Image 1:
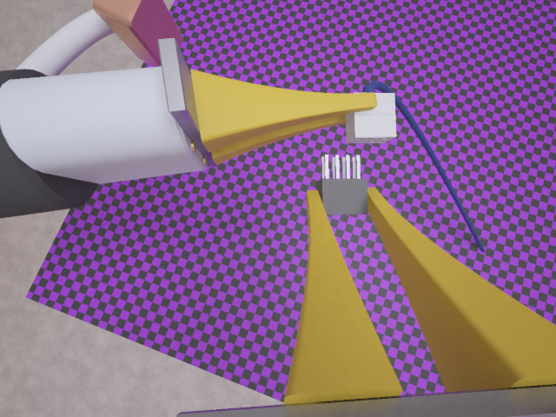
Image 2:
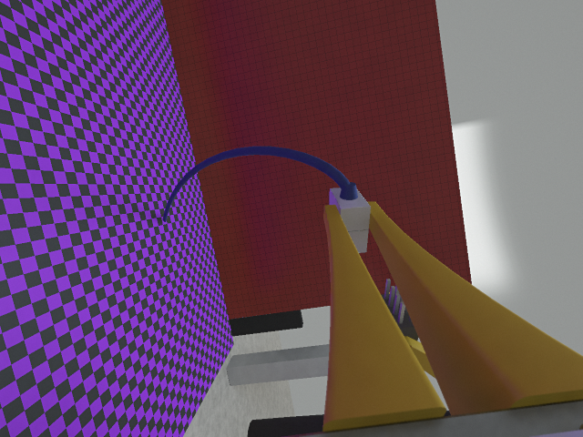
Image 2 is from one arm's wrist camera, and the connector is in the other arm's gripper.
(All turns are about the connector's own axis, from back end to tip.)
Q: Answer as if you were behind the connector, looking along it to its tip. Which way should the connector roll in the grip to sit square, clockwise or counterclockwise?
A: counterclockwise
